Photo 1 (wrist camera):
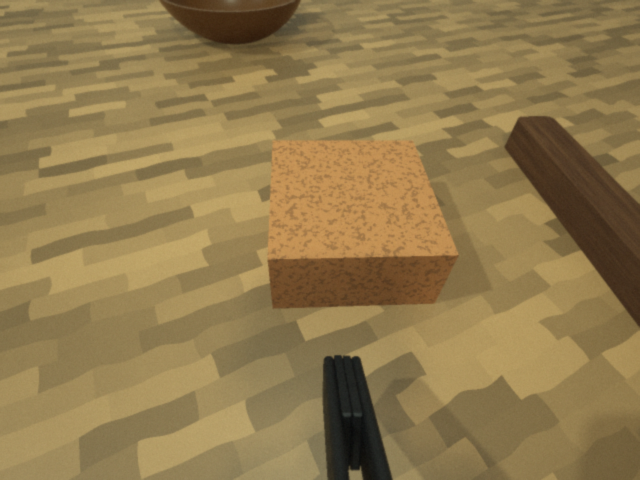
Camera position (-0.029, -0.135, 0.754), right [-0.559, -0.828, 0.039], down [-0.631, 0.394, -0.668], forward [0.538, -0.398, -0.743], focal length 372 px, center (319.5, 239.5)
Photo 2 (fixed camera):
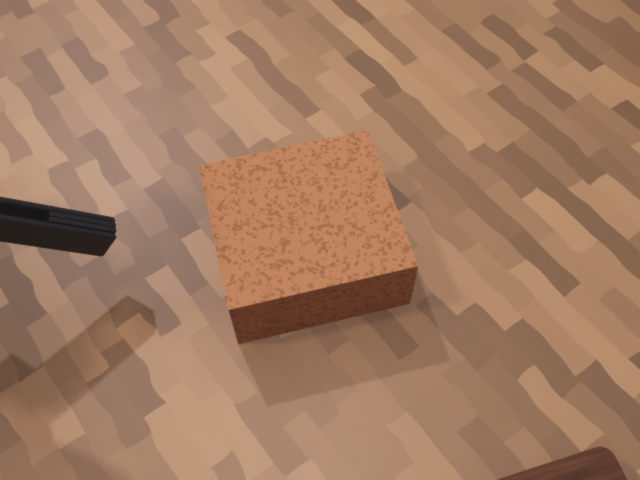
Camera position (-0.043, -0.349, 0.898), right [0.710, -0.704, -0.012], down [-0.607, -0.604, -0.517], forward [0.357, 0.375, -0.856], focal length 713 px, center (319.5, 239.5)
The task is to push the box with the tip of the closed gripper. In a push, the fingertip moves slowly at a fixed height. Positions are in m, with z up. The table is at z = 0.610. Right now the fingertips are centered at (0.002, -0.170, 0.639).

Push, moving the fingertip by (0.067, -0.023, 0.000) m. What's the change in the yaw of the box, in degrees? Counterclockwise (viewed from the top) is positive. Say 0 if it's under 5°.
-23

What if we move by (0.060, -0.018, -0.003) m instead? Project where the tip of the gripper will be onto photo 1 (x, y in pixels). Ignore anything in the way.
(291, 239)

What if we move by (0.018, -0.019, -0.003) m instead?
(354, 313)

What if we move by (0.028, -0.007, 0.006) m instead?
(310, 293)

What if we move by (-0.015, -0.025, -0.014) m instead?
(422, 390)

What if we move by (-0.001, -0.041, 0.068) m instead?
(522, 158)

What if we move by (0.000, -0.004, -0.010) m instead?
(348, 383)

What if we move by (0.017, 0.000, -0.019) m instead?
(311, 360)

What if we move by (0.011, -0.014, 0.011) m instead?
(356, 312)
